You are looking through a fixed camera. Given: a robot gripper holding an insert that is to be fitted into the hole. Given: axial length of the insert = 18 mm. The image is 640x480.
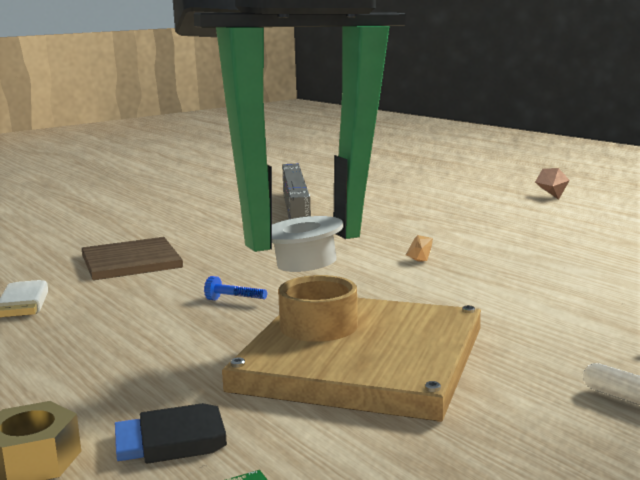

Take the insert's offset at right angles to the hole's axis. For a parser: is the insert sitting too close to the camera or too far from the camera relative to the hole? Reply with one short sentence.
It is too far from the camera.
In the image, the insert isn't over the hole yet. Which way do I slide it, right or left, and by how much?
Right, 4.9 mm
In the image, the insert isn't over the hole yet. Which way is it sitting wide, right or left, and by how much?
Left, 4.9 mm
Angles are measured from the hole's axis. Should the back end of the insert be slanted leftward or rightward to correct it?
It should be slanted rightward.
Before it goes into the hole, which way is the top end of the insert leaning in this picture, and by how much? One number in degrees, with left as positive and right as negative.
6°
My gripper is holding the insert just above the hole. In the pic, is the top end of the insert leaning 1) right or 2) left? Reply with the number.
2
